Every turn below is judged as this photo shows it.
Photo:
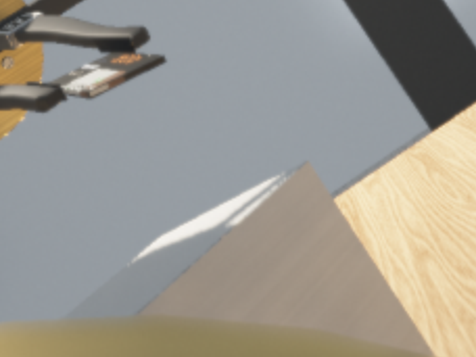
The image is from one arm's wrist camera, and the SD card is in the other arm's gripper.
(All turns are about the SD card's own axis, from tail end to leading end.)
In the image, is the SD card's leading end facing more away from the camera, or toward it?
Toward
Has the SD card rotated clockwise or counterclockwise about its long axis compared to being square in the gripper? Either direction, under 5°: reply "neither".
Clockwise
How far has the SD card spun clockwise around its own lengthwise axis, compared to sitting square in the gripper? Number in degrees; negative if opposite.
8
